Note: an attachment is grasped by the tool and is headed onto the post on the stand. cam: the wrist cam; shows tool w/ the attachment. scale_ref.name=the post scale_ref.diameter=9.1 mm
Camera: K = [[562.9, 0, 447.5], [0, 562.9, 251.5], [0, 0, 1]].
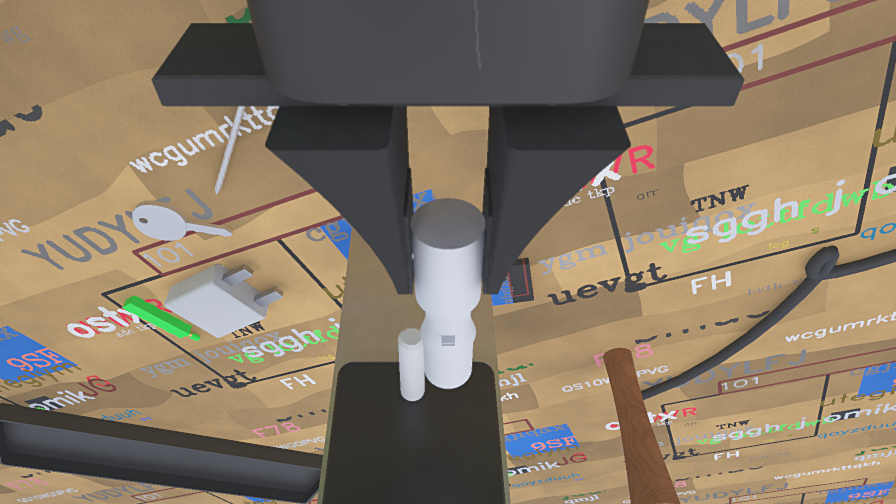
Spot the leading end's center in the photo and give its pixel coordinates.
(448, 368)

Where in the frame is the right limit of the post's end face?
(421, 336)

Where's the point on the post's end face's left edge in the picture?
(401, 336)

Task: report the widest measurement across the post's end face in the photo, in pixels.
20 px

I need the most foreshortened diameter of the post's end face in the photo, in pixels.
17 px

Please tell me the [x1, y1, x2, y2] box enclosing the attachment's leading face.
[424, 348, 471, 388]

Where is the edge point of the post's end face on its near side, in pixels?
(411, 345)

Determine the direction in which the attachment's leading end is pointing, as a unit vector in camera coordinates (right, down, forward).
[0.00, 0.69, 0.72]

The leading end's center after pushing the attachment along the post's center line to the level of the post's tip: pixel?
(447, 374)

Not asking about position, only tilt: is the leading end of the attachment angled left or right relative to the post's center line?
right

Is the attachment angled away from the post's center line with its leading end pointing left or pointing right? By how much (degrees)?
right, 2°

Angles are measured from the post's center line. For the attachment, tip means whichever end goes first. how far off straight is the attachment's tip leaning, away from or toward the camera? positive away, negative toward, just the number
-2°

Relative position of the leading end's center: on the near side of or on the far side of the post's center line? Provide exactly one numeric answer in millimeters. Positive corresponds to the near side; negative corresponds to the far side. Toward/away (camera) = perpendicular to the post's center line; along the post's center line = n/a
14

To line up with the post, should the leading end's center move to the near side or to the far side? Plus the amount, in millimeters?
far side, 14 mm
